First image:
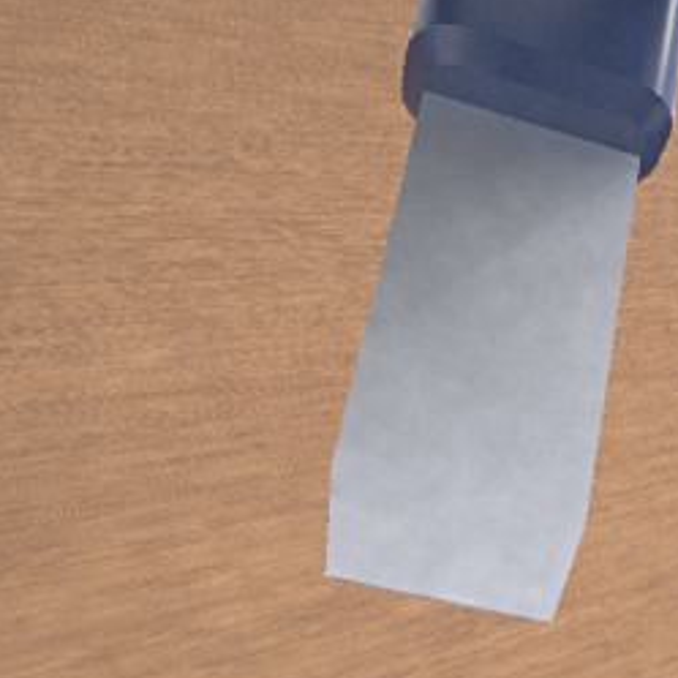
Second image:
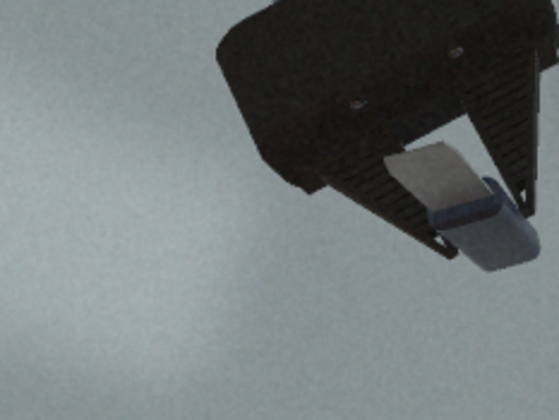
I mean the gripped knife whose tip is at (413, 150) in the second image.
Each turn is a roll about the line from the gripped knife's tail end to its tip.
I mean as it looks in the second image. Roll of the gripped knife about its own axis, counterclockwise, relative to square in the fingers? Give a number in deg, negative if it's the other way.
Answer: -16
